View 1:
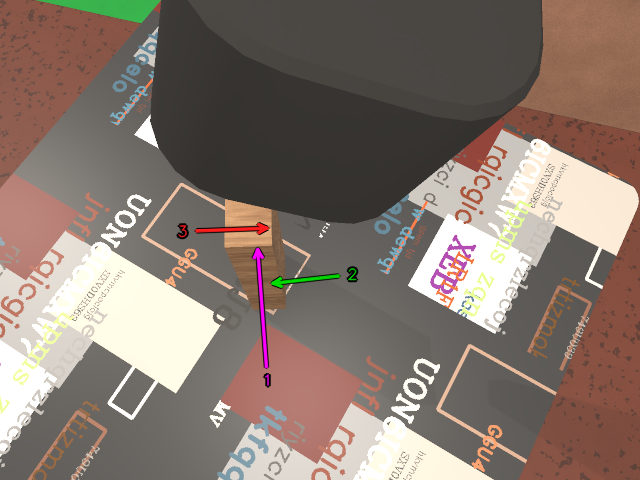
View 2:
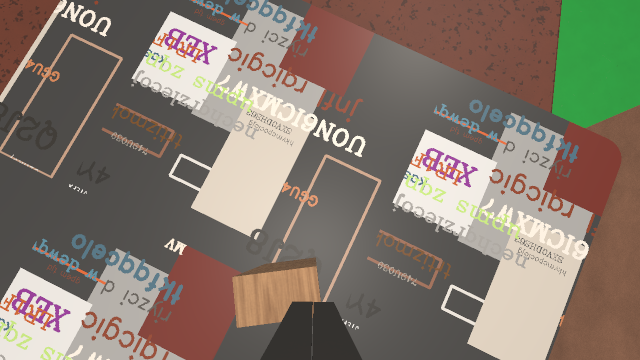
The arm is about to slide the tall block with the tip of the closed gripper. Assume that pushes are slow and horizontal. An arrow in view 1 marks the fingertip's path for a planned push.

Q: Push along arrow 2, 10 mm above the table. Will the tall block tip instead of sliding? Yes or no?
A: No

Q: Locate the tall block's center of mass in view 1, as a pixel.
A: (260, 251)
